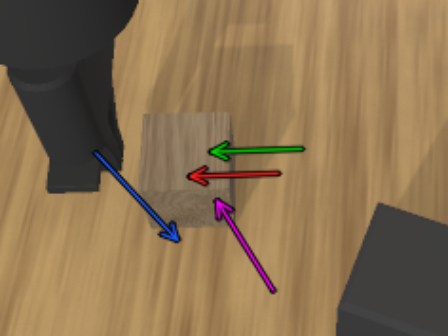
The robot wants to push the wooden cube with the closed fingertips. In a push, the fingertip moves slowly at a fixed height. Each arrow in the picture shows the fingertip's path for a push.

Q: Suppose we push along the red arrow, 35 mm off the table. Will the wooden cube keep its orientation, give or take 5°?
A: No
